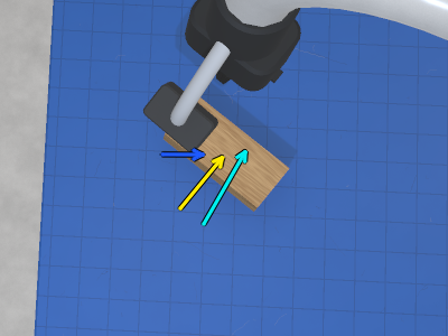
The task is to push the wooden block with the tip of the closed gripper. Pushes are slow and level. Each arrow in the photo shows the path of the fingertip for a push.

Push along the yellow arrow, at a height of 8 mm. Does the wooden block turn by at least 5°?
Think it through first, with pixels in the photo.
The push goes from [180, 208] to [222, 157].
In the photo, it goes mostly up.
The center of mass is at [225, 153].
The push's line passes through the center of mass.
Pushing up, through the center of mass, slides it with almost no turn.
Answer: No.
